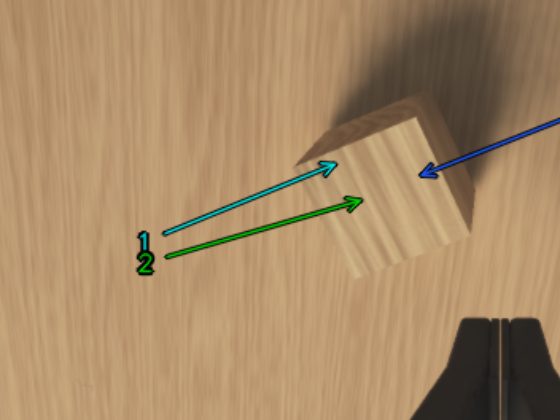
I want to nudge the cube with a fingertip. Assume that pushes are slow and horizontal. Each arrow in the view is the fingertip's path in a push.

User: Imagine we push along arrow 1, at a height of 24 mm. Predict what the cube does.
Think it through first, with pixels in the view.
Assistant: The push goes from (164, 233) to (334, 164).
In the view, it goes mostly right.
The center of mass is at (393, 179). Projected to the push's height, it's at (387, 191).
The push's line passes above the center of mass.
Pushing right, above the center of mass, turns it clockwise.
Answer: It slides, and turns clockwise by about 25° (seen from above).
